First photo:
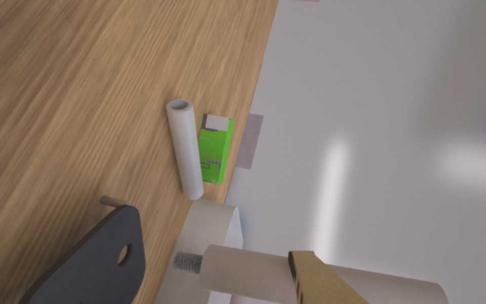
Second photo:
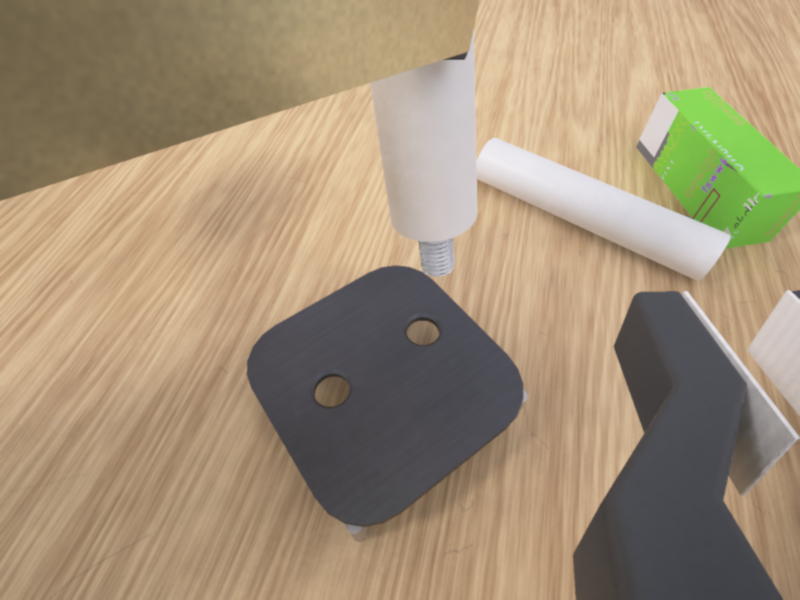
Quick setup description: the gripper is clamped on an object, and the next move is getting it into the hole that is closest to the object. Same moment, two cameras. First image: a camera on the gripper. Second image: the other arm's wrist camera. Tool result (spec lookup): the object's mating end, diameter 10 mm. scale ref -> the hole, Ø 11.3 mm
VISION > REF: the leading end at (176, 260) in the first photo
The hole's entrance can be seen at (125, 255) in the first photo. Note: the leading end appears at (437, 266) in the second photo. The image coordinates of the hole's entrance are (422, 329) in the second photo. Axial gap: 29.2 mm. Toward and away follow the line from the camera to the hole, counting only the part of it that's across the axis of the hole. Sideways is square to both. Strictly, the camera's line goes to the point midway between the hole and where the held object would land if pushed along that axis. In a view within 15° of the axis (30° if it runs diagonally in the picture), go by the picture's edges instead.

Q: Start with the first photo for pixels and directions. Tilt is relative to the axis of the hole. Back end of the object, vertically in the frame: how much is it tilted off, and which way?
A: 5°, up

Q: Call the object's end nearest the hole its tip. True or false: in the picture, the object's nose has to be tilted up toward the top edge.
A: True

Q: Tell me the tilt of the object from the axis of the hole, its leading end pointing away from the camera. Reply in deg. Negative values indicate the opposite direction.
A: 8

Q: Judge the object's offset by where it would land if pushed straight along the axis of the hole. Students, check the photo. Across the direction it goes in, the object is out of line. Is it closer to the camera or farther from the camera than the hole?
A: Farther
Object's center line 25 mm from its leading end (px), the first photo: (218, 267)
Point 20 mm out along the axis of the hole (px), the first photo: (157, 264)
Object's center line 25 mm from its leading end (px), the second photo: (431, 194)
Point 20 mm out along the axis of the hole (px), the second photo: (424, 294)
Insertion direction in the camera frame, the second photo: [0.02, 0.59, 0.81]
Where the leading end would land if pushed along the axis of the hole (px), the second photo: (433, 320)
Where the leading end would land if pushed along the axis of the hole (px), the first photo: (131, 247)
